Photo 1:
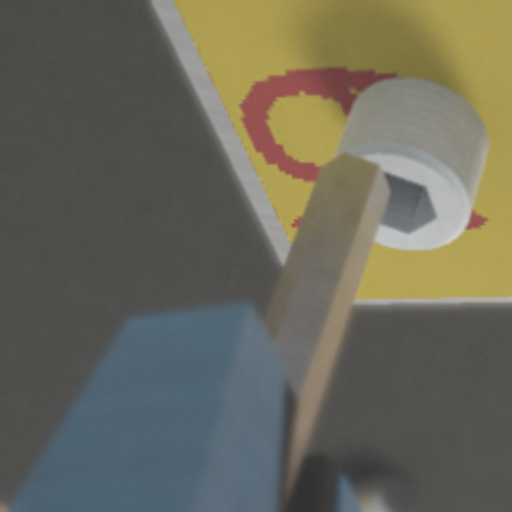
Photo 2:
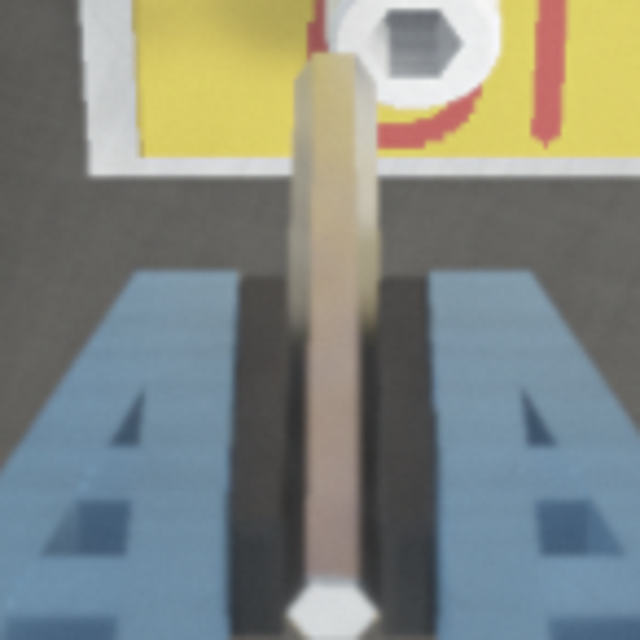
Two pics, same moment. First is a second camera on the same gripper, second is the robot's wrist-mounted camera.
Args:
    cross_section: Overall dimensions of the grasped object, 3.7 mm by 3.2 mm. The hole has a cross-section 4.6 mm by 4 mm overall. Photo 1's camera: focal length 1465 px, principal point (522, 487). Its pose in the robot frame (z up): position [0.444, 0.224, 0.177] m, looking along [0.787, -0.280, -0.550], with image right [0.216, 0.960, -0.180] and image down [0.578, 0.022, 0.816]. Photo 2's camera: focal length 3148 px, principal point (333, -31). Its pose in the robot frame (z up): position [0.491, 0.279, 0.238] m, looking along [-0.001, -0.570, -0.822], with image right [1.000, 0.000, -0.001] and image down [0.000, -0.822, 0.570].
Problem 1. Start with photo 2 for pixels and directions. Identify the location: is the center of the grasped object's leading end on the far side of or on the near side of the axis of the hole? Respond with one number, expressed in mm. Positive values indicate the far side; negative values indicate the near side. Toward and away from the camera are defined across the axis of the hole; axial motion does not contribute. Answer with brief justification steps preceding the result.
Photo 2: leading end at (334, 78), hole at (414, 44)
Photo 1: leading end at (356, 176), hole at (396, 203)
Let g be the gap along the axis, d the offset away from photo 2's camera, and s the offset to the right in photo 2
s ≈ -3.6 mm
In photo 2 it looks 1.4 mm out along the axis: 0.59 g + 0.81 d + 0.02 s = 1.4
In photo 1 it looks -2.3 mm across the axis (right is positive): -0.86 d + 0.51 s = -2.3
Solving: g = 1.8 mm, d = 0.5 mm
Final answer: 0.5

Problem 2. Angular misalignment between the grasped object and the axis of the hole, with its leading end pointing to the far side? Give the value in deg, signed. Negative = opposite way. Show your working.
If it were straight, the grasped object would be seen about 37° from end-on
It's seen about 37° from end-on
Its rear end leans 37 - 37 = 0°
Final answer: 0

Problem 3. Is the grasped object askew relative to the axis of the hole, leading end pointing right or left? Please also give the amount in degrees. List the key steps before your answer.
Leading end at (334, 78)
30 mm back along its center line: (332, 567)
If it were straight, that would be at (334, 564)
The difference has a component of 2.4 px left
At about 27.08 px/mm, that's 2.4 / 27.08 = 0.1 mm
Its rear end leans asin(0.1 / 30) = 0° that way
Final answer: 0 degrees
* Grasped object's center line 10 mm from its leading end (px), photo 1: (304, 324)
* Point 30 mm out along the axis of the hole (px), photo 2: (430, 519)
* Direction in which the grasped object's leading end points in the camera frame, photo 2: [0.00, -0.57, 0.82]
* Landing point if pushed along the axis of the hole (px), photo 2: (334, 56)
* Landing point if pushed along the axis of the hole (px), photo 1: (364, 153)

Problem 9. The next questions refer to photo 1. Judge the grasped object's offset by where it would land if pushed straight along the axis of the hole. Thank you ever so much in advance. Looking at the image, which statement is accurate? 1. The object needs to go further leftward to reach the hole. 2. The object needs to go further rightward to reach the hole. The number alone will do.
2

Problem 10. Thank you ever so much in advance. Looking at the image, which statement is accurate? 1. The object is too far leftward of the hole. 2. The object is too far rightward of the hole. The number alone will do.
1
